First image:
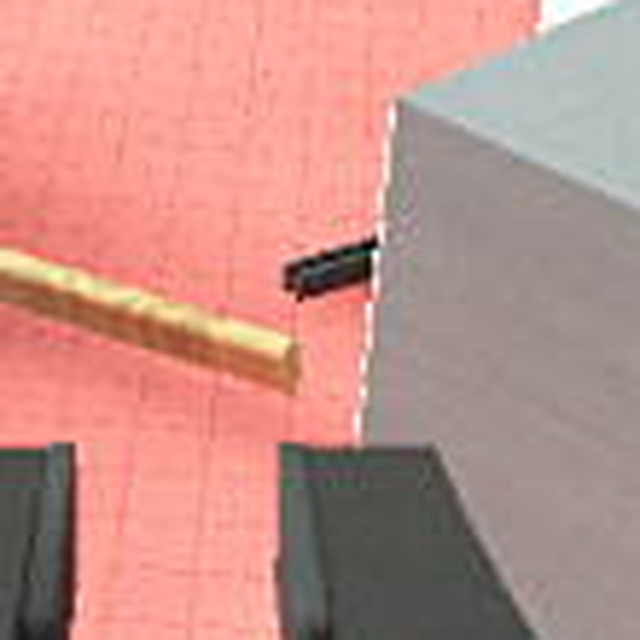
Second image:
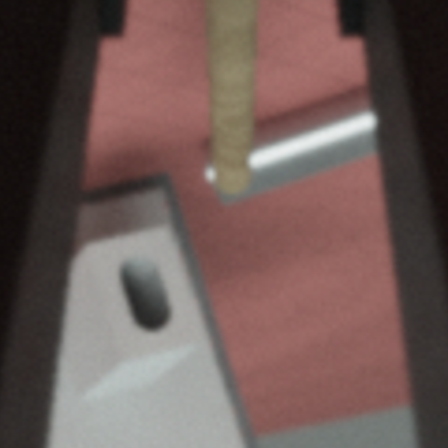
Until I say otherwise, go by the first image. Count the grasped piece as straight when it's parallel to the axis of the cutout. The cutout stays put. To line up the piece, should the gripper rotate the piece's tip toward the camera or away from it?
Rotate the tip 9.4° toward the camera.

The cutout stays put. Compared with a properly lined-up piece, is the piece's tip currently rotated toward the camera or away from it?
The tip is rotated 9.4° away from the camera.

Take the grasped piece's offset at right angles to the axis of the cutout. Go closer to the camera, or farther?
Closer.

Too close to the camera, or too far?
Too far.

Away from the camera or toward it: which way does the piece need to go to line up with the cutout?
toward

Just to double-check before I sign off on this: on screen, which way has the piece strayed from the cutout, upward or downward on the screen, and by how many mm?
Downward, 1.6 mm

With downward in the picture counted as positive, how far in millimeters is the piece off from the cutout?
+1.6 mm

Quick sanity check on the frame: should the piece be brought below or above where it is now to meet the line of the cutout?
Above

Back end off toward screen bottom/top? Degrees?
Toward screen bottom, 11.2°

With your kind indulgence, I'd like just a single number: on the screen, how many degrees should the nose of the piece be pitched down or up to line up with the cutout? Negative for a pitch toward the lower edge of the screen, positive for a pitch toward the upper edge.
-11.2°

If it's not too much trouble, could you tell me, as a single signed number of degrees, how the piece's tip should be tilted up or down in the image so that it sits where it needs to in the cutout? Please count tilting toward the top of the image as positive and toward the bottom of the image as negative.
-11.2°
